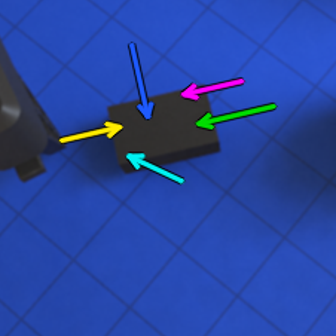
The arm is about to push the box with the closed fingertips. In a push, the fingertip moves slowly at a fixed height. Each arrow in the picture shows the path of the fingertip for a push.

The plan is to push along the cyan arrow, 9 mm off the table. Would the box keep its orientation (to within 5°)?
No.
